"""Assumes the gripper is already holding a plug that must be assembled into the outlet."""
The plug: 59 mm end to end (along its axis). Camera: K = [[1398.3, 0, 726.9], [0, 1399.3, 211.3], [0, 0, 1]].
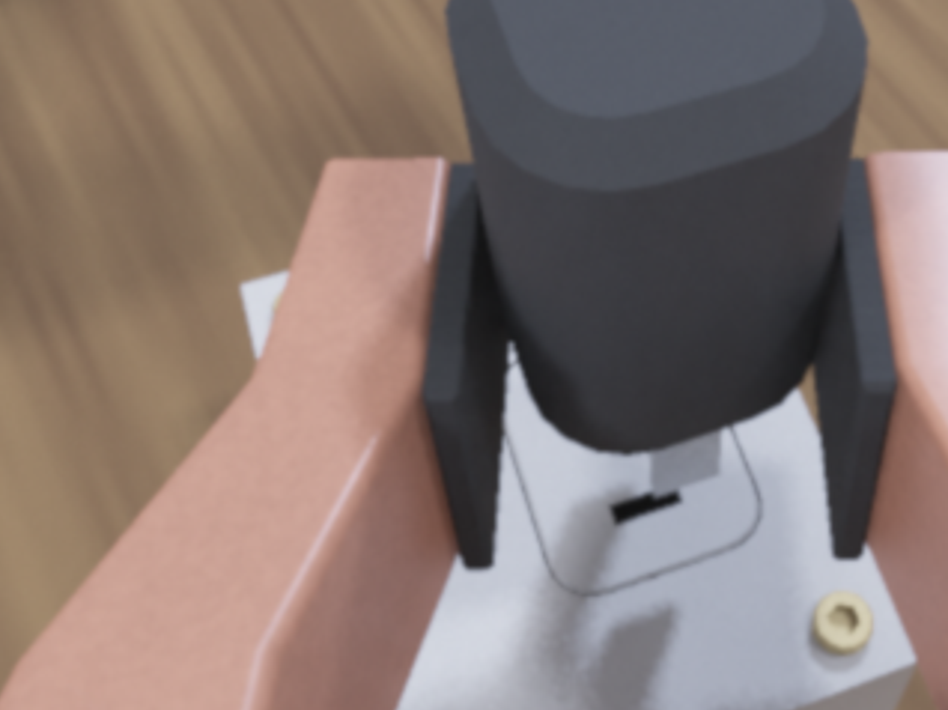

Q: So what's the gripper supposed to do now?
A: Move the plug 3.7 mm left and 1.6 mm away from the camera. Then push it straight in.

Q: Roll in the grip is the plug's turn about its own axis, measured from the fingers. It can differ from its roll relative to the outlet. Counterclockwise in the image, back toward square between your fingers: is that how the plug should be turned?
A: No

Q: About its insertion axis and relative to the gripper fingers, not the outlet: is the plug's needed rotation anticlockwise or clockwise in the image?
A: clockwise

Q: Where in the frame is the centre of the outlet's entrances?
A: (625, 448)

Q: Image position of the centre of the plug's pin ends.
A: (662, 421)

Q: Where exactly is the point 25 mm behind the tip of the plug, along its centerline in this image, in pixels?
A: (660, 287)

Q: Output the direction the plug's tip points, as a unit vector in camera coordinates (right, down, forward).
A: [-0.03, 0.56, 0.83]

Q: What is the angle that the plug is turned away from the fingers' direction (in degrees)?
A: 81.6

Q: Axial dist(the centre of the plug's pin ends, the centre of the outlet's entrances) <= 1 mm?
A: no

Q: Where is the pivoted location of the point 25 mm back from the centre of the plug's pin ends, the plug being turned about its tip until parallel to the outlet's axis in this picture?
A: (660, 287)

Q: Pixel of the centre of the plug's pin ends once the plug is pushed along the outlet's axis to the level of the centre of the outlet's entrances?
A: (662, 460)
